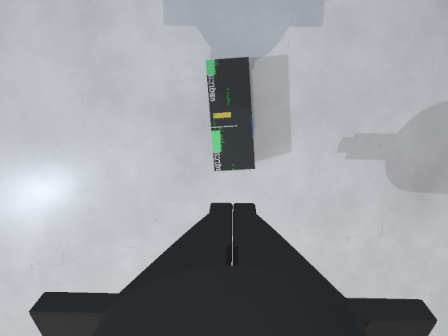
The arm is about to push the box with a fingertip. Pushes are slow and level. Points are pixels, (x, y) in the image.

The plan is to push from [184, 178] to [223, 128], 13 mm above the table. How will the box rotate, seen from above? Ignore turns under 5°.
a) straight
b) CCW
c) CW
b
